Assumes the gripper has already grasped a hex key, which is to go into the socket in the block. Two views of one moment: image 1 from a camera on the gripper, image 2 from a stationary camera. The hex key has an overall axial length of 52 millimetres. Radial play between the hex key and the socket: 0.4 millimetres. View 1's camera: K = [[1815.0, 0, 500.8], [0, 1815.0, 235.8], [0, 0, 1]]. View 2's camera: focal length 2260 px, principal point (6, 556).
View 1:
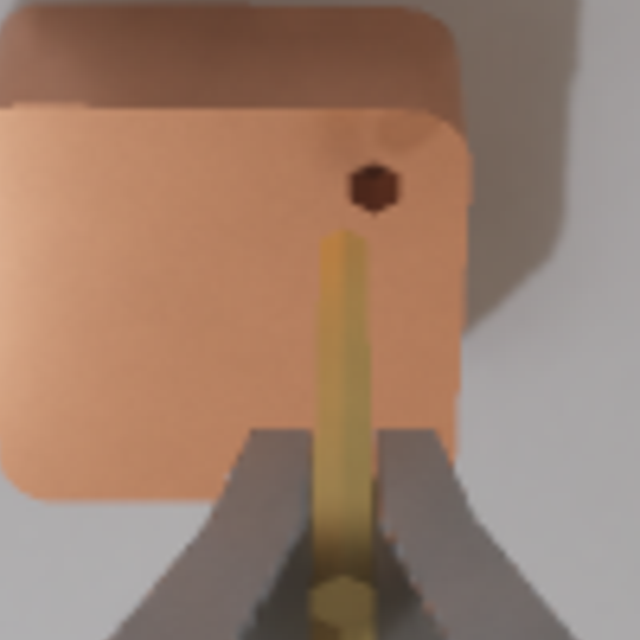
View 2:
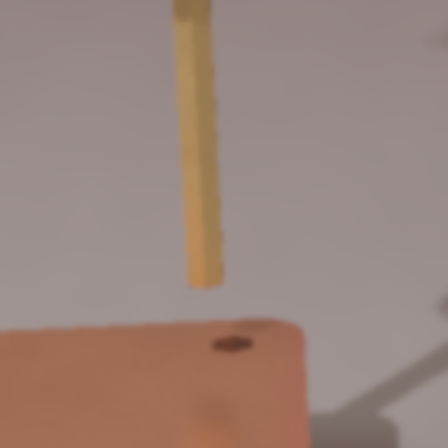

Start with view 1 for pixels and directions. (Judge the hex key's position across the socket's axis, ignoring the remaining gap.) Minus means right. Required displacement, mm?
-3 mm
